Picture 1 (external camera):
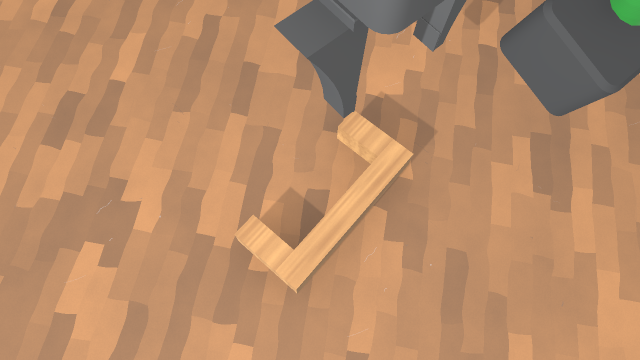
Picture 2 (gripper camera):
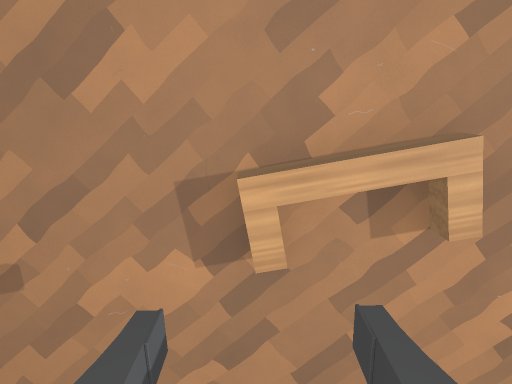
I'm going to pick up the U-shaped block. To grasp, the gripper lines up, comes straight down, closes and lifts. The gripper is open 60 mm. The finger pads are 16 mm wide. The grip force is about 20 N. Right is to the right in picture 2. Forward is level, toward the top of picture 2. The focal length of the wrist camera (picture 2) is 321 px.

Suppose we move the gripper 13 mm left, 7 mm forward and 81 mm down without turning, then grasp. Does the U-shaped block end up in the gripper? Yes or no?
Yes

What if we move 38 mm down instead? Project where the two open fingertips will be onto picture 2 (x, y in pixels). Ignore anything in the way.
(189, 270) and (327, 267)

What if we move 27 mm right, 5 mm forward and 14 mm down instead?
(252, 289) and (419, 285)

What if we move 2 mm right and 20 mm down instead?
(184, 293) and (342, 290)
